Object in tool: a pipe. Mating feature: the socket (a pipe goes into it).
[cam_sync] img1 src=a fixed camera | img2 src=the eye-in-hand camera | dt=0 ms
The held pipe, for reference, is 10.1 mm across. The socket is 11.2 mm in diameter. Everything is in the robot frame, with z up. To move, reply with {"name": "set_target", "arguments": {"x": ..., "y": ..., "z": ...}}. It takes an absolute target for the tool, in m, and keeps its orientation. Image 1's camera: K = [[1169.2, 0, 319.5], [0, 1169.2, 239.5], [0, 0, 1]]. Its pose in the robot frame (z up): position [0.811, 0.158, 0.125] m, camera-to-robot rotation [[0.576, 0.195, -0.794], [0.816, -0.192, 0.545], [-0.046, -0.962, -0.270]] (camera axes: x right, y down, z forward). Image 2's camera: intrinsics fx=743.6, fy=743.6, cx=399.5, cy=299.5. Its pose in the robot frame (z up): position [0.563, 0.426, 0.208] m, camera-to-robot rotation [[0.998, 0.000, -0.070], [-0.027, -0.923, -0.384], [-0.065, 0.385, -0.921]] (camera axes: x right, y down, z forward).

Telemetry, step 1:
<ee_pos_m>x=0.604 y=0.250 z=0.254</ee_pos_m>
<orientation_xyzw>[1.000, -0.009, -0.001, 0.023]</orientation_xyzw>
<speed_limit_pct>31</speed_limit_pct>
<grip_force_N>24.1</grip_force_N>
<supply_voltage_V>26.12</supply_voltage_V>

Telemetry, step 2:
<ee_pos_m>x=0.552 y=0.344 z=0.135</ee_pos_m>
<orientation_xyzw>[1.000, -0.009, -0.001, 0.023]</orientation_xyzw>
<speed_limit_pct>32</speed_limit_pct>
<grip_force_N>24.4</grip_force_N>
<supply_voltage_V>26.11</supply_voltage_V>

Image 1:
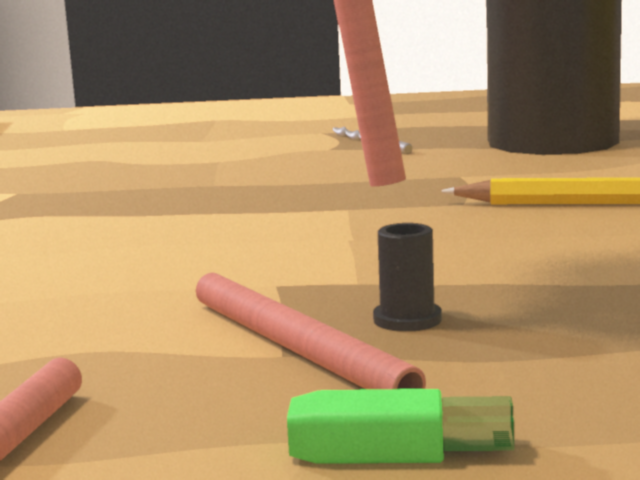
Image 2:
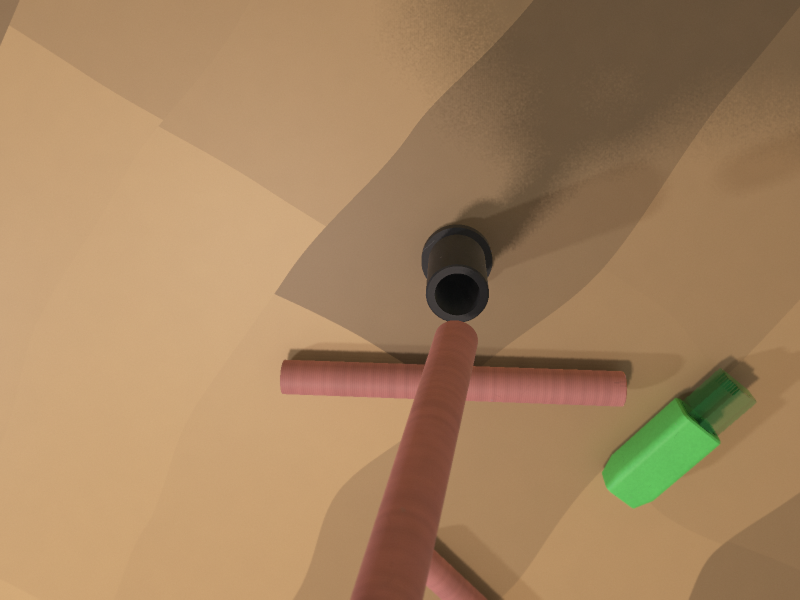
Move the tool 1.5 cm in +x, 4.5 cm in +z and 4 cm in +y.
{"name": "set_target", "arguments": {"x": 0.567, "y": 0.384, "z": 0.180}}
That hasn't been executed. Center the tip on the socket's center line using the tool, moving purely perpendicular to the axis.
{"name": "set_target", "arguments": {"x": 0.552, "y": 0.349, "z": 0.135}}
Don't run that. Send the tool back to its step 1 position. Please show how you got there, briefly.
Now at x=0.552 y=0.344 z=0.135
Move by x=0.052 y=-0.094 z=0.119
x: 0.552 + 0.052 = 0.604
y: 0.344 - 0.094 = 0.250
z: 0.135 + 0.119 = 0.254
Answer: {"name": "set_target", "arguments": {"x": 0.604, "y": 0.250, "z": 0.254}}
